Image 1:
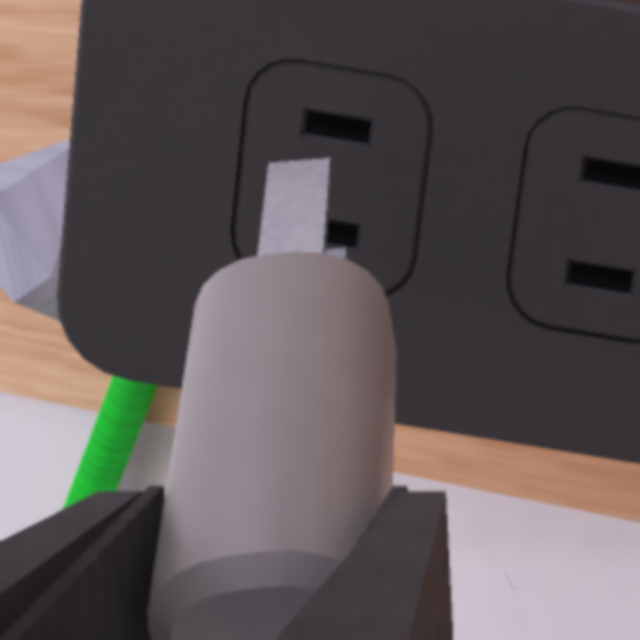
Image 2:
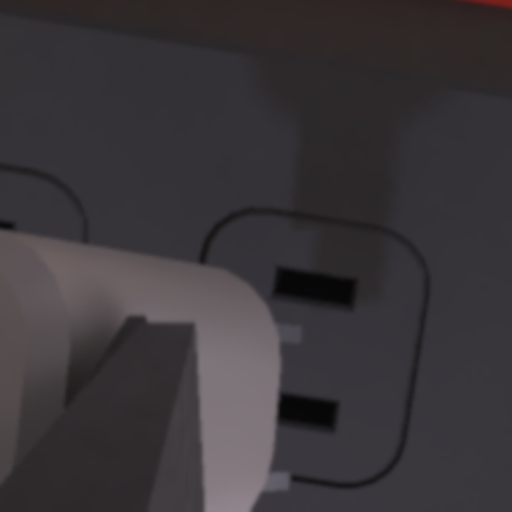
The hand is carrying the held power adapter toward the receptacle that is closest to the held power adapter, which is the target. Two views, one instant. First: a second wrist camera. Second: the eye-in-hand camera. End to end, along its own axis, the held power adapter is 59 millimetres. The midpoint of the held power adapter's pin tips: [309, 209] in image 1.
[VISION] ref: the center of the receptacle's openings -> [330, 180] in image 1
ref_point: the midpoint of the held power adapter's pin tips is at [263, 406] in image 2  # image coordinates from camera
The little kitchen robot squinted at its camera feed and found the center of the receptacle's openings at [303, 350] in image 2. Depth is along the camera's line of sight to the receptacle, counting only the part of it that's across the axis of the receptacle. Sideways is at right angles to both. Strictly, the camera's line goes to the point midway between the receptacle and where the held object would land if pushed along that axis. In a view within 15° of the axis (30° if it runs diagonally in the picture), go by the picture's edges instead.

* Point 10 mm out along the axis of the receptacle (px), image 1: [304, 201]
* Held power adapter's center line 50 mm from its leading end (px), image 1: [277, 570]
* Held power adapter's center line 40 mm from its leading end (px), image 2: [56, 400]
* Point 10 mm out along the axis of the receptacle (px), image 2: [284, 395]
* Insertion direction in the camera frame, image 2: [0.00, -0.21, 0.98]
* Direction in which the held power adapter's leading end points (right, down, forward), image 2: [0.19, 0.23, 0.95]
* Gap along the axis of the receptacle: 12.7 mm
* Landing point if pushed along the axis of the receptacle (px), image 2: [289, 347]
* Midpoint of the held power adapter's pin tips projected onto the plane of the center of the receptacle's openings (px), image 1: [342, 182]
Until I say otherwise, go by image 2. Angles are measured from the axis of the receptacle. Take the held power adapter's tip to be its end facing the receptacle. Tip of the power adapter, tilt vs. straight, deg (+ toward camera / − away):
-20°
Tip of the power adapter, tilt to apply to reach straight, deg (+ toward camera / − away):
20°
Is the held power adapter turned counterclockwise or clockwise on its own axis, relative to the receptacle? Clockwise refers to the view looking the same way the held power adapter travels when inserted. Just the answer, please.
Counterclockwise
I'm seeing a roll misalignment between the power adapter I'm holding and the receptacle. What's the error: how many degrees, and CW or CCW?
10° CCW
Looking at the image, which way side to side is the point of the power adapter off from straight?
Right
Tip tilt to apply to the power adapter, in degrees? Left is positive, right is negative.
+20°
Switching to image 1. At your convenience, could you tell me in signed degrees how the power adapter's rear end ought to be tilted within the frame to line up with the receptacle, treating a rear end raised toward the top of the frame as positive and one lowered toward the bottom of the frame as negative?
+25°
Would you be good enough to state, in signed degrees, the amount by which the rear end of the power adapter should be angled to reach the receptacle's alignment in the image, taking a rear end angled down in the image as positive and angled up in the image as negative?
-25°
